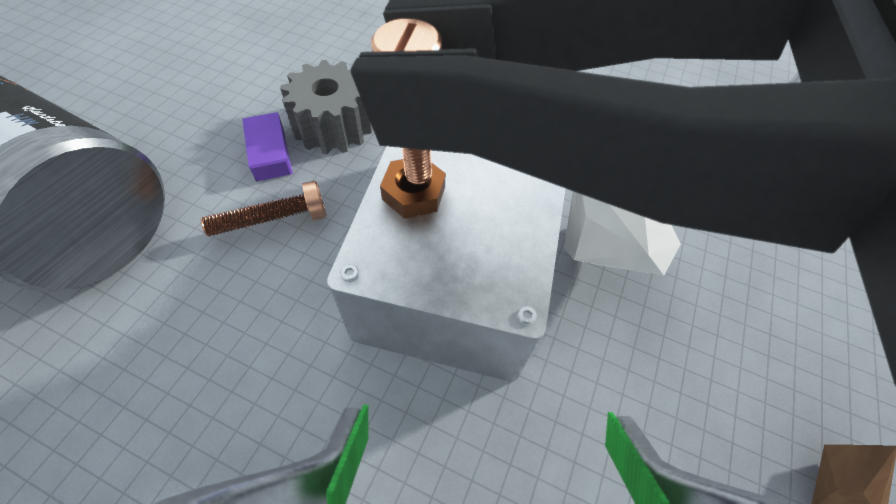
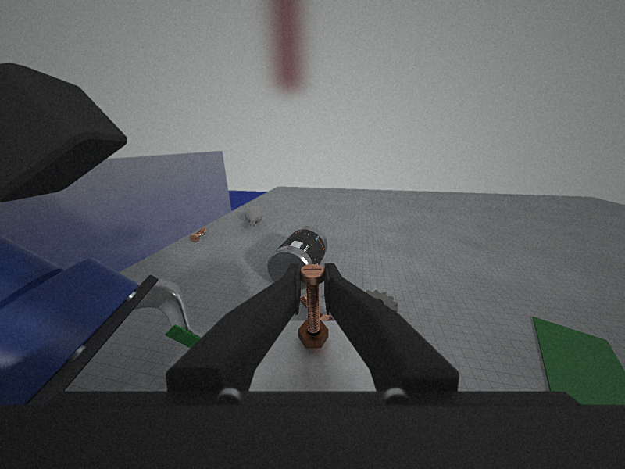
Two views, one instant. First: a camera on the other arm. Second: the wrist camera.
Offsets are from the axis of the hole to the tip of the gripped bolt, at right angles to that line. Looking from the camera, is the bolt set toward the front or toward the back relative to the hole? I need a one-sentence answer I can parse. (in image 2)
It is set toward the front.

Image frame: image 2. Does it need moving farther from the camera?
Yes.

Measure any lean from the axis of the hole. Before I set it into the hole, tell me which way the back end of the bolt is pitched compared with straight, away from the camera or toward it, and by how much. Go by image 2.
Away from the camera by 3°

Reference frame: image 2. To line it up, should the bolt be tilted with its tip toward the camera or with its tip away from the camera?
Tilt it 3° with its tip away from the camera.

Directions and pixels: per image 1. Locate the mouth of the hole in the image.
[413, 179]

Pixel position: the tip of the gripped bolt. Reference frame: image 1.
[418, 174]

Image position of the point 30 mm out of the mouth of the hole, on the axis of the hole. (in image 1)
[409, 97]

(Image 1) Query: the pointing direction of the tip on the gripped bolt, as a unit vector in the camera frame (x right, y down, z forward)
[0.00, 0.53, 0.85]

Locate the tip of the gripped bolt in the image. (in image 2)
[313, 328]

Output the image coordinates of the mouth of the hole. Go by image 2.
[313, 329]

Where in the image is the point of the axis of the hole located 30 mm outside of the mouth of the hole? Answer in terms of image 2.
[313, 292]

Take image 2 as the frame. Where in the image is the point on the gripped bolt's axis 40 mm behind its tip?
[312, 275]

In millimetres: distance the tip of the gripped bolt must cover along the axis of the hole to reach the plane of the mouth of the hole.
2 mm

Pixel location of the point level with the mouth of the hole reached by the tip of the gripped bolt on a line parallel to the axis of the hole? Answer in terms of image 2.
[313, 331]

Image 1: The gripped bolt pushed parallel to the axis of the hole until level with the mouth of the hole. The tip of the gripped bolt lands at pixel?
[418, 180]
